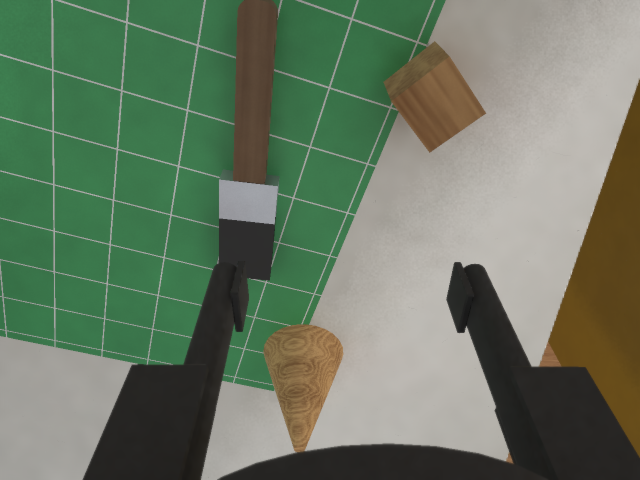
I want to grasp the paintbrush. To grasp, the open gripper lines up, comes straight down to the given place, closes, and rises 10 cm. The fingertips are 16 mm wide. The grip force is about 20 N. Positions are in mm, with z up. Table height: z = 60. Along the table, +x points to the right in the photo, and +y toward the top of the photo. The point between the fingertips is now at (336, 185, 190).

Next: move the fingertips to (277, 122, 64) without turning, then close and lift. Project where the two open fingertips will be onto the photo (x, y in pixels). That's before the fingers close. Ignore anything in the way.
(189, 230) and (295, 231)

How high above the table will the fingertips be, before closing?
4 mm

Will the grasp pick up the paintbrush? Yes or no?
Yes
